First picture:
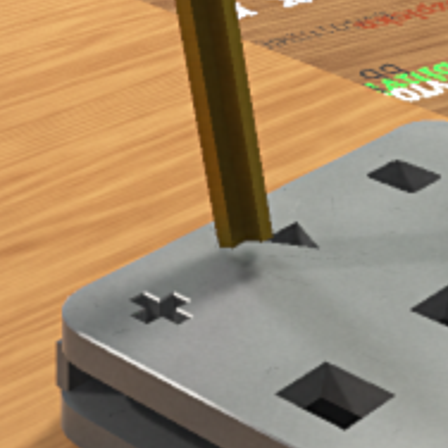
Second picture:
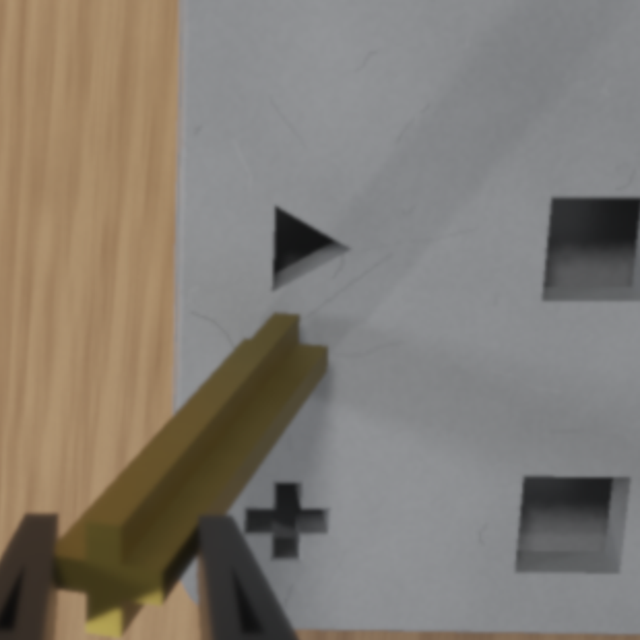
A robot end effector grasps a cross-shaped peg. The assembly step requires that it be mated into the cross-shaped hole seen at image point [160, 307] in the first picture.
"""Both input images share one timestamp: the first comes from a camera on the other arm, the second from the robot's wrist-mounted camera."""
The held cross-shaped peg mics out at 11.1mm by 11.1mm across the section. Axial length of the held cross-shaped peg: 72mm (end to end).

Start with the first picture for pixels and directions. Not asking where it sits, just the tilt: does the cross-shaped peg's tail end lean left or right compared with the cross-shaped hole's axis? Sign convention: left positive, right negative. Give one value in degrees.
14

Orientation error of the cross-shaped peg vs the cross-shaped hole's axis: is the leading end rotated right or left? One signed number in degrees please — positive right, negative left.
14

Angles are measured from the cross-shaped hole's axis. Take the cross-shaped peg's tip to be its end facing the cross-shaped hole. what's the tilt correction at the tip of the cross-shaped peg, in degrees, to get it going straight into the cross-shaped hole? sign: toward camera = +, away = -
-11°

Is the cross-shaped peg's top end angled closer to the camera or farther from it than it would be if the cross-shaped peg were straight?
It's angled farther from the camera.

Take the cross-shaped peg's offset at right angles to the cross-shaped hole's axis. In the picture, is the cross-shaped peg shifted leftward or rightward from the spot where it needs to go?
It's shifted rightward.

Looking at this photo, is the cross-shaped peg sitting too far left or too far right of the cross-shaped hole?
It's sitting too far right.

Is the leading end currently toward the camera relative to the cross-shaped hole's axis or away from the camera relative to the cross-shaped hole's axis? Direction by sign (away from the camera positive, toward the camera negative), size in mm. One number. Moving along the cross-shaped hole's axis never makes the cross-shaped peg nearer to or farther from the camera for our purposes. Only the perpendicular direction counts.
21

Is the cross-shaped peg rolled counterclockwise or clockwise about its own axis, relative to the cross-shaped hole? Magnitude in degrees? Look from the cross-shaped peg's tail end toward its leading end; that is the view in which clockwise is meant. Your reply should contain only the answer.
0°

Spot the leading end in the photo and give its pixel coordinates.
(244, 238)

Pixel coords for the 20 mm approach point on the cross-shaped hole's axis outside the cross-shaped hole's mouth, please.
(166, 207)

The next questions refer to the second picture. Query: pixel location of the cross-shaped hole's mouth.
(287, 522)

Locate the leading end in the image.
(285, 354)

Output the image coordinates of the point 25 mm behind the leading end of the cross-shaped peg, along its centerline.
(236, 414)

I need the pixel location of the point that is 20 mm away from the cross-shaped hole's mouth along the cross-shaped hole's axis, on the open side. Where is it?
(302, 585)

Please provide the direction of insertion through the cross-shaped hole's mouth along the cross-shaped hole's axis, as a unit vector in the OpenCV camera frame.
[0.05, -0.32, 0.95]

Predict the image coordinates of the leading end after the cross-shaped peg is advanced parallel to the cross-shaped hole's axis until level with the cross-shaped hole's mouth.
(282, 345)

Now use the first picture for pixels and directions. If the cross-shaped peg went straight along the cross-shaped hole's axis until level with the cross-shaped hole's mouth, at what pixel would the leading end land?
(243, 256)

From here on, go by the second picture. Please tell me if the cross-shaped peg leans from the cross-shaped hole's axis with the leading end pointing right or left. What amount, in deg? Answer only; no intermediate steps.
right, 17°

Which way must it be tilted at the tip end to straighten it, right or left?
left
